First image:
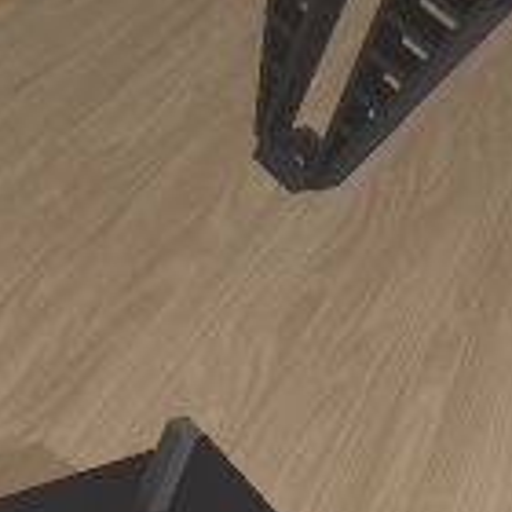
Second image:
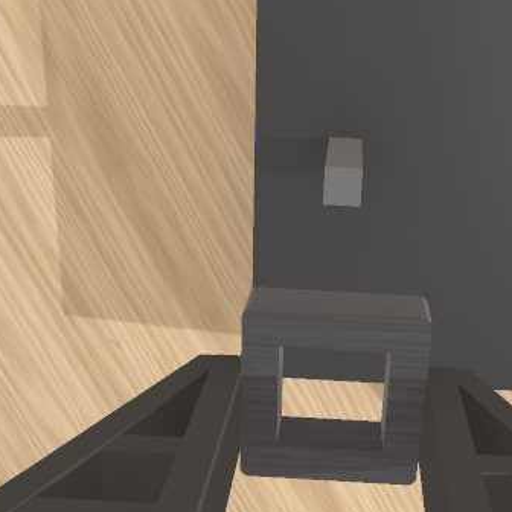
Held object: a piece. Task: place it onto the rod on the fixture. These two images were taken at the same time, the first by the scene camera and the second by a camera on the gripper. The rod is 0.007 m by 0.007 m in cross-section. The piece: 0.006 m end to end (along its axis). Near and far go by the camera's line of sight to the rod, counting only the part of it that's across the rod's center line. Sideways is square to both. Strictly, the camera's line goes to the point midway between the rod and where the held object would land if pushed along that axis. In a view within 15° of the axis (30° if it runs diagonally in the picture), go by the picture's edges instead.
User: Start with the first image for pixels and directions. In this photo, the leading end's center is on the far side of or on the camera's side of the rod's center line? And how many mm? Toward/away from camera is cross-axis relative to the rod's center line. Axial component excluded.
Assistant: far side, 0.5 mm
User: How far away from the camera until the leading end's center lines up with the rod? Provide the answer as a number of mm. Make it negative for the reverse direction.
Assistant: -0.5
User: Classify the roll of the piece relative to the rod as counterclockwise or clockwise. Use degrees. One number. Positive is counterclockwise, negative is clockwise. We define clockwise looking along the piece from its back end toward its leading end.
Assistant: 0
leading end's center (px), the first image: x=295, y=170
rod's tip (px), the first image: x=184, y=425
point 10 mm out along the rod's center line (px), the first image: x=194, y=399
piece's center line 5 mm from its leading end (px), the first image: x=302, y=153
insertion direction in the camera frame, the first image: [-0.19, 0.68, 0.71]
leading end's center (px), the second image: x=333, y=372
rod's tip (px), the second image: x=342, y=186
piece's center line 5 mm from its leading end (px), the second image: x=332, y=394
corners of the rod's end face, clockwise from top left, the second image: x=324, y=166, x=362, y=168, x=360, y=206, x=323, y=204
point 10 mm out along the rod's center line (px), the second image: x=342, y=198
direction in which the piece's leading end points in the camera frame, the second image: [0.03, -0.43, 0.90]
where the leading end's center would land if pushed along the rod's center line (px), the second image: x=344, y=182
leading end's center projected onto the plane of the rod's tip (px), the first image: x=186, y=424
